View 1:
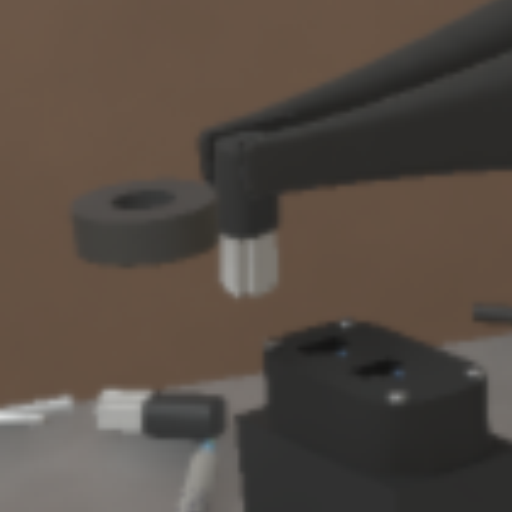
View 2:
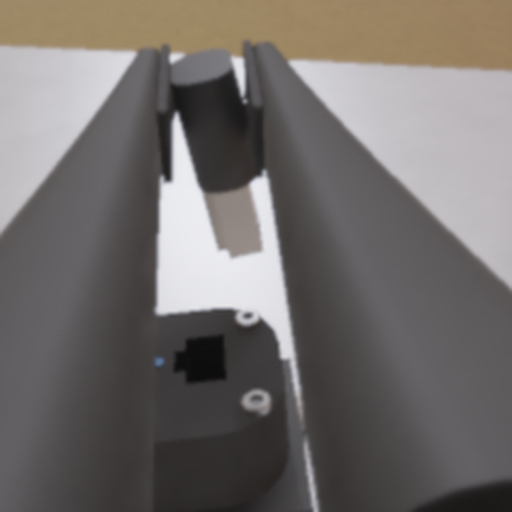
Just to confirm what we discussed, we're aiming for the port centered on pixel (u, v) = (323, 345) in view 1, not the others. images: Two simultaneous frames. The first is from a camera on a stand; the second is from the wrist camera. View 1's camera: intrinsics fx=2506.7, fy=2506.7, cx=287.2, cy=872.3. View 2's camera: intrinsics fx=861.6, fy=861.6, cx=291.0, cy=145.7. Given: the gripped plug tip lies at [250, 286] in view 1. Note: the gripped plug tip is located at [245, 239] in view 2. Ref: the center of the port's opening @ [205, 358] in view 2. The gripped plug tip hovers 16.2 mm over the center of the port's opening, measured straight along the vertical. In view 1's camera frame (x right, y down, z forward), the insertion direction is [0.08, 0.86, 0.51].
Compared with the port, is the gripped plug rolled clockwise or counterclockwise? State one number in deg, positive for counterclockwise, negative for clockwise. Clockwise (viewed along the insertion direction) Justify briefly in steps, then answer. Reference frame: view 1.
Across its bottom, its midline runs from [230, 292] to [270, 280]
Matched to the port, that would run from [230, 292] to [270, 280]
So it's rolled about 0°
Answer: 0
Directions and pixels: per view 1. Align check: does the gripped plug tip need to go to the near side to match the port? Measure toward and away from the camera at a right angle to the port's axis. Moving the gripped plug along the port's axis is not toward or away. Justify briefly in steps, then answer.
View 1: bottom at [250, 286], port at [323, 345]
View 2: bottom at [245, 239], port at [205, 358]
Let g be the gap along the axis, d the offset away from view 1's camera, and s the offset to the right in view 1
s ≈ -16.6 mm
In view 1 it looks 15.5 mm out along the axis: 0.95 g + 0.32 d = 15.5
In view 2 it looks 10.4 mm across the axis (right is positive): 0.81 d - 0.59 s = 10.4
Solving: g = 16.1 mm, d = 0.7 mm
Answer: yes
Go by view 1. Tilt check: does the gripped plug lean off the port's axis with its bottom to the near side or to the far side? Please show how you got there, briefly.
If it were straight, the gripped plug would be seen about 73° from end-on
It's seen about 65° from end-on
Its top leans 73 - 65 = 8° to the near side, so its bottom points to the far side
Answer: far side
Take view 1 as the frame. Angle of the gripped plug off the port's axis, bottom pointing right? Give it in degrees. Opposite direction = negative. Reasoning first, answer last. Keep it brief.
Bottom at [250, 286]
20 mm back along its center line: [247, 208]
If it were straight, that would be at [243, 205]
The difference has a component of 4.4 px right
At about 4.16 px/mm, that's 4.4 / 4.16 = 1.1 mm
Its top leans asin(1.1 / 20) = 3° that way, so its bottom points left
Answer: -3
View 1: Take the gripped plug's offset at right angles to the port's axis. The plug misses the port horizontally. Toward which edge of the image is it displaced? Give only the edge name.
left
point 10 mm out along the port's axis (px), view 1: [320, 306]
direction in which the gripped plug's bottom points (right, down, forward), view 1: [0.02, 0.79, 0.61]
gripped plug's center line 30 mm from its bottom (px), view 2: [209, 100]
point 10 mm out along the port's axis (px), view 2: [200, 316]
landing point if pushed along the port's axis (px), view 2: [251, 306]
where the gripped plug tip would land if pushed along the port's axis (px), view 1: [256, 350]
